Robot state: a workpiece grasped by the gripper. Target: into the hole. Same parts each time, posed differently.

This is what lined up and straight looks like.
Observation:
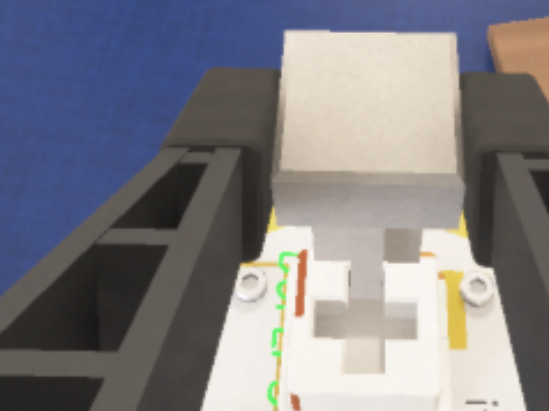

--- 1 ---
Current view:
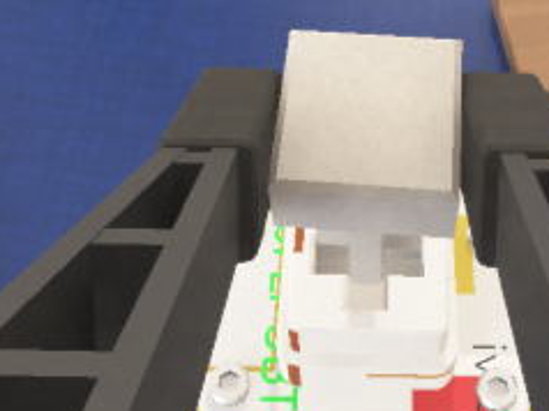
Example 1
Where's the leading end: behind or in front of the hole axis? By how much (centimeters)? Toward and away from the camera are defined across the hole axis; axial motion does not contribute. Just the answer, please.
In front, 0.2 cm

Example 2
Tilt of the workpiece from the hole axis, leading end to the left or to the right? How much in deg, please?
0°

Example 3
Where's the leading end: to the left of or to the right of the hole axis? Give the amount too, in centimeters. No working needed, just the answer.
0.0 cm
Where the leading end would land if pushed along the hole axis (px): (369, 265)

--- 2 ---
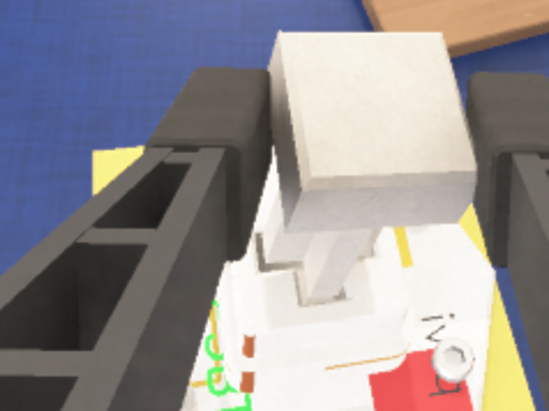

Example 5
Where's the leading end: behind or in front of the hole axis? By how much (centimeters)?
In front, 0.2 cm

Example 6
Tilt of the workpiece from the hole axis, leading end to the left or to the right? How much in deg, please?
Left, 7°
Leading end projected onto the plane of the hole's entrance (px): (313, 254)

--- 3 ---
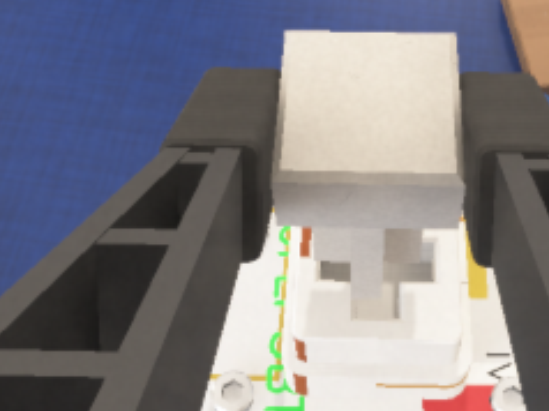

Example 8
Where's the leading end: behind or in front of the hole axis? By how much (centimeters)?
In front, 0.1 cm

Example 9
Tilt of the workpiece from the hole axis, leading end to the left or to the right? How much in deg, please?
0°

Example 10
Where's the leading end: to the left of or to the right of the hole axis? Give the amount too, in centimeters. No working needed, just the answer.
Left, 0.2 cm
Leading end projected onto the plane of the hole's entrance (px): (366, 263)

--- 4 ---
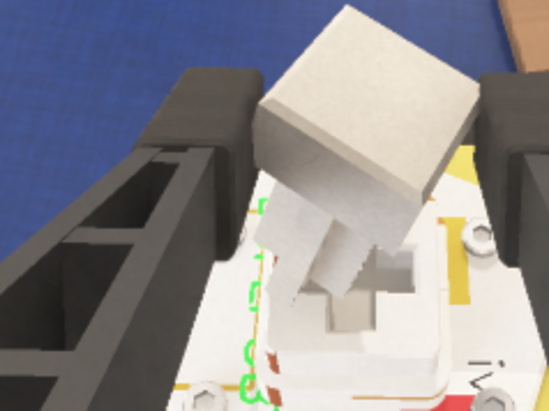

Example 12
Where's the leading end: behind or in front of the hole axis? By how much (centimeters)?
Behind, 0.1 cm

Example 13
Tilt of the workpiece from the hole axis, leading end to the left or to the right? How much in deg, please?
Left, 17°

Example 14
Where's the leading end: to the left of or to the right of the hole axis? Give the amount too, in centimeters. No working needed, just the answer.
Left, 0.7 cm
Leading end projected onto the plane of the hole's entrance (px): (304, 265)

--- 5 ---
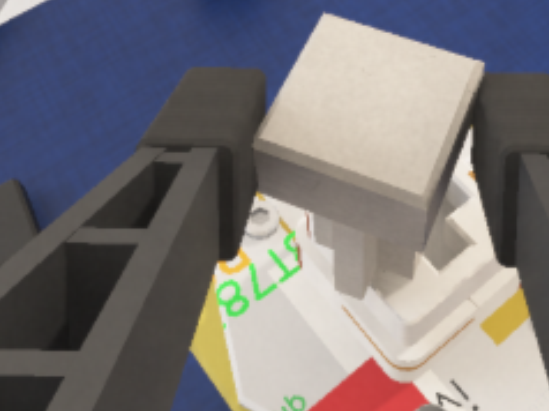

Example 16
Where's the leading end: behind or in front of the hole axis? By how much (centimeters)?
In front, 0.6 cm

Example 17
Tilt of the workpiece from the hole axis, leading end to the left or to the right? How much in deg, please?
0°

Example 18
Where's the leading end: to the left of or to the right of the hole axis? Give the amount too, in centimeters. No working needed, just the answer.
Left, 0.7 cm
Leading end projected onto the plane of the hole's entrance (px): (368, 248)

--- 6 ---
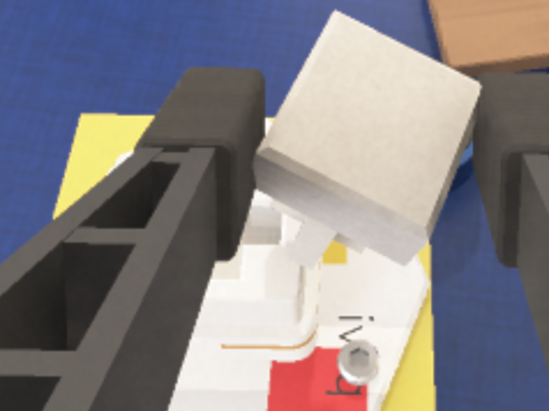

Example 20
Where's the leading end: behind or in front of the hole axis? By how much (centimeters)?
In front, 0.4 cm

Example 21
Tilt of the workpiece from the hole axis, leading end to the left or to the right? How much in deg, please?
Left, 10°

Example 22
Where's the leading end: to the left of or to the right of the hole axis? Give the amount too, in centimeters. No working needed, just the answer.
Right, 1.5 cm
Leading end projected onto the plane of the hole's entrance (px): (321, 227)

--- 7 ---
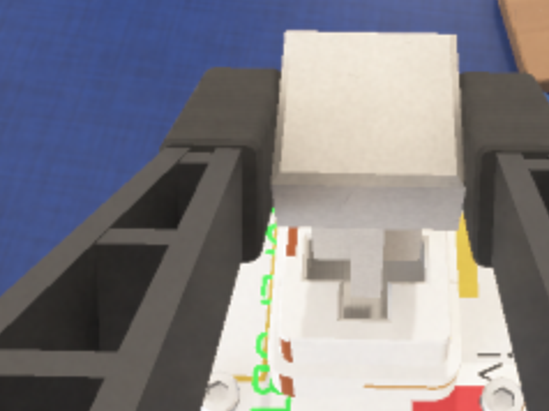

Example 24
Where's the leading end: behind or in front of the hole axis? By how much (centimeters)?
Behind, 0.1 cm

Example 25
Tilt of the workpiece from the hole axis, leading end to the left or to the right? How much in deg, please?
0°

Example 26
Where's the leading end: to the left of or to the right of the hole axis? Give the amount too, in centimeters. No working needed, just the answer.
0.0 cm
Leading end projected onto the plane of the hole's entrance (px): (366, 252)
